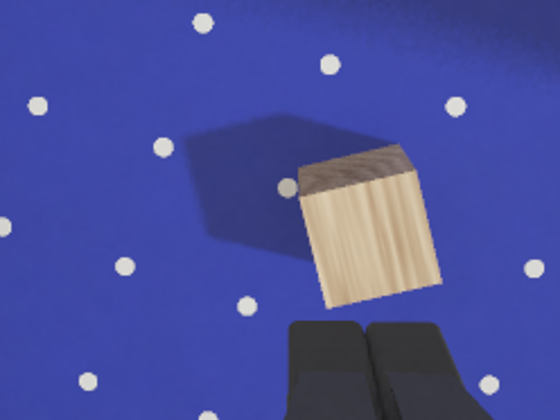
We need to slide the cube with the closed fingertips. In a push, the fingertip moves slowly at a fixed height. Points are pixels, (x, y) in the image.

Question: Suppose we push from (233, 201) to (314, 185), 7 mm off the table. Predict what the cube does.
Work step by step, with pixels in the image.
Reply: In the image, it goes mostly right.
The center of mass is at (365, 221). Projected to the push's height, it's at (361, 211).
The push's line passes above the center of mass.
Pushing right, above the center of mass, turns it clockwise.
Answer: It slides, and turns clockwise by about 20° (seen from above).
